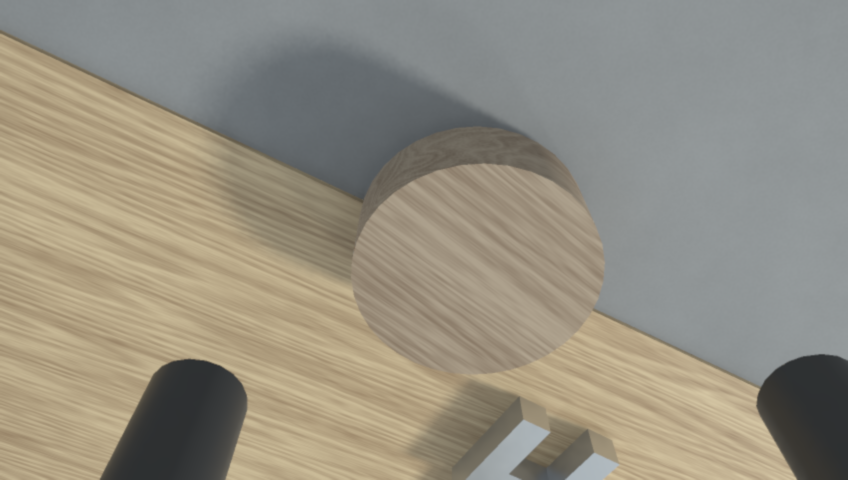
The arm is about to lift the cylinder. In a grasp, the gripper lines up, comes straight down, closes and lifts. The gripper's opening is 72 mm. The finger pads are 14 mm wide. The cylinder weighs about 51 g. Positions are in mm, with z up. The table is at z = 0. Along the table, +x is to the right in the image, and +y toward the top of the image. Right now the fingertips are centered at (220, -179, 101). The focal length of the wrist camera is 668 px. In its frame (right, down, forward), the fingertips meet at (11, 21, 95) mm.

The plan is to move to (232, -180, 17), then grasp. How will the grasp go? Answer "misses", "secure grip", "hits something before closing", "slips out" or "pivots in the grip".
slips out

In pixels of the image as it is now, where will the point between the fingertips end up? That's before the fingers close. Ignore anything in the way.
(516, 159)

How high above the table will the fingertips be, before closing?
17 mm

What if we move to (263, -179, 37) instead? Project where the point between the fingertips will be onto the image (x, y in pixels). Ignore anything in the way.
(665, 189)

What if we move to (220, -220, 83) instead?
(480, 479)

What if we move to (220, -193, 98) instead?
(493, 443)

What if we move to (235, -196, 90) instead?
(578, 418)
